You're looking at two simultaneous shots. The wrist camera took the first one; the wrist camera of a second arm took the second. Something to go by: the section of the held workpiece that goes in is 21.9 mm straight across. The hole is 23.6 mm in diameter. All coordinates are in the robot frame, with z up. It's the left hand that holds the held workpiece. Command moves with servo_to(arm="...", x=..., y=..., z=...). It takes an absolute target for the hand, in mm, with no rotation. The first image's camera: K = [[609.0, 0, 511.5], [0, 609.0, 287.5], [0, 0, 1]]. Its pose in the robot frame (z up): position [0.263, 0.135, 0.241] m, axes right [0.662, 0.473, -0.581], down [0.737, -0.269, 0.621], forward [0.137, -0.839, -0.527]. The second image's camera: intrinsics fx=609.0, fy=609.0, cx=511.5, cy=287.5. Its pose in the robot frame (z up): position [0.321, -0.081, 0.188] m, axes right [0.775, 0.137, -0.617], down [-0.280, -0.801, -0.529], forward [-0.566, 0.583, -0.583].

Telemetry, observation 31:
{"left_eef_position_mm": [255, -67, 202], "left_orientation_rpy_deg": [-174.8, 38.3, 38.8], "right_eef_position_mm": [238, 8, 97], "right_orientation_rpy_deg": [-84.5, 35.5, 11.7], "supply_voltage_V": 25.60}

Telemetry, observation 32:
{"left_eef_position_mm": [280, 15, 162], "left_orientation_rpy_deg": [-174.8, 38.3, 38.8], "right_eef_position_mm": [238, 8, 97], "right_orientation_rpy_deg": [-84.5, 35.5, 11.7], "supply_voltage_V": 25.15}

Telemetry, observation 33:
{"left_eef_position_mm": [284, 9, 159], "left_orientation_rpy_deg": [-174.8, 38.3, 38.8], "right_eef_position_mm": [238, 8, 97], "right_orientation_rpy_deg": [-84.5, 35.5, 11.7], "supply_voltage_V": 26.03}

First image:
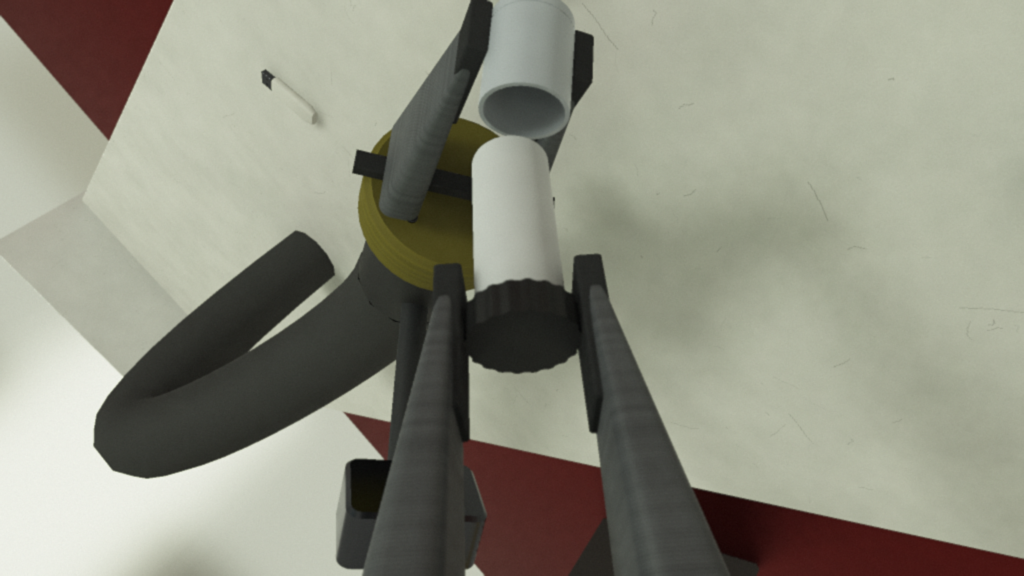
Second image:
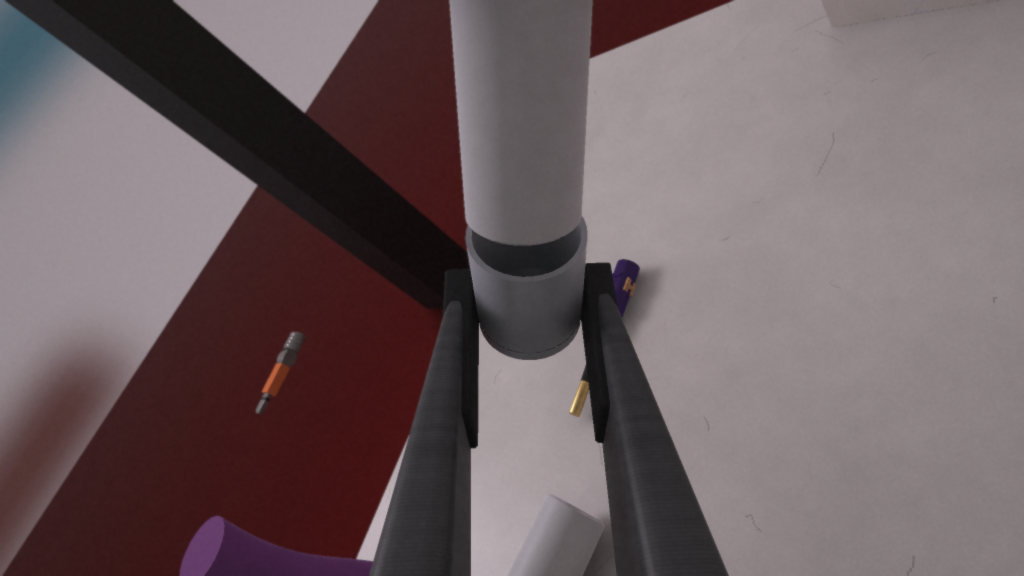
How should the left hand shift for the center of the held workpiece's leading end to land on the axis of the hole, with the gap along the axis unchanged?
servo_to(arm="left", x=283, y=17, z=159)
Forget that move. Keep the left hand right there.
servo_to(arm="left", x=284, y=9, z=159)
